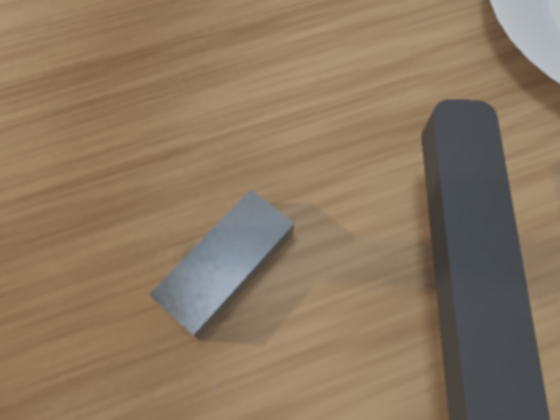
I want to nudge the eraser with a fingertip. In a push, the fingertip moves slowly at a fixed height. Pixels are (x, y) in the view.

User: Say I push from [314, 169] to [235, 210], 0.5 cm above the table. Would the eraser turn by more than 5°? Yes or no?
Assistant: Yes
